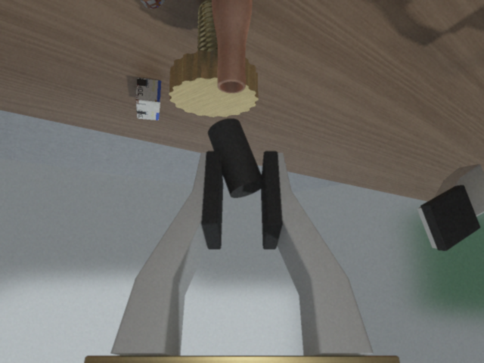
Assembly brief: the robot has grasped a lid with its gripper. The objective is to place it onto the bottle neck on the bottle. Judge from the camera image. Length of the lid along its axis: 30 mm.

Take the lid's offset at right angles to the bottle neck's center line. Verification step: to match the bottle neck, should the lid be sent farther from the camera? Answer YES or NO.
NO
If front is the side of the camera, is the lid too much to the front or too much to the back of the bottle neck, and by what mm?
Too much to the back, 17 mm.
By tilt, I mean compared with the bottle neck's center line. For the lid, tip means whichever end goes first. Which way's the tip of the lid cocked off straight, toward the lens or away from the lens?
Away
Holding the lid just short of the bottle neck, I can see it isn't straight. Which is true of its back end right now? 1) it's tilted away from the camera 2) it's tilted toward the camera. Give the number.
2
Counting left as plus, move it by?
-3 mm
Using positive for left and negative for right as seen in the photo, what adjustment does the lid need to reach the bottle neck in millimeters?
-3 mm
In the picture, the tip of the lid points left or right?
left
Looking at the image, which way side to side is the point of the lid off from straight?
Left
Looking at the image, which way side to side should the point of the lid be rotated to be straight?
Right
